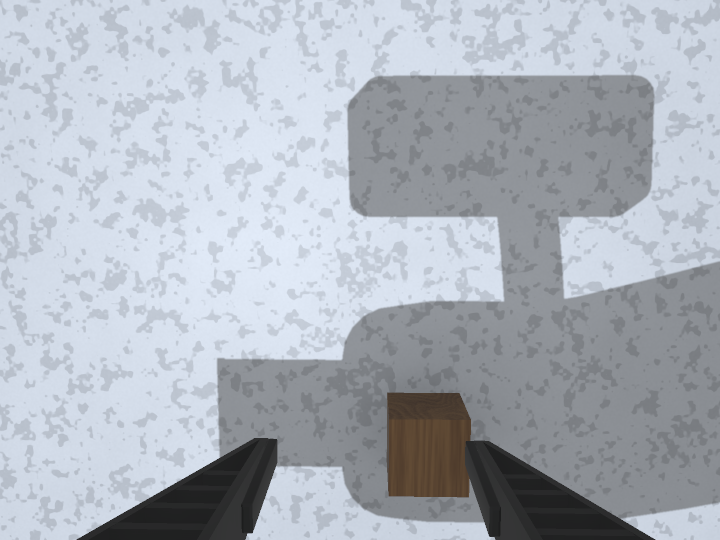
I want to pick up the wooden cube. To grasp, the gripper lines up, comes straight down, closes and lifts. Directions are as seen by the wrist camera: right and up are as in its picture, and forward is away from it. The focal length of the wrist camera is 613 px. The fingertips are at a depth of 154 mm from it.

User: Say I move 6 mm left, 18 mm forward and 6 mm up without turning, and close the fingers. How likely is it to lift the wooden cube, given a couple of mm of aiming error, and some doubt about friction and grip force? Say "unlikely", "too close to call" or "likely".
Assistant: unlikely
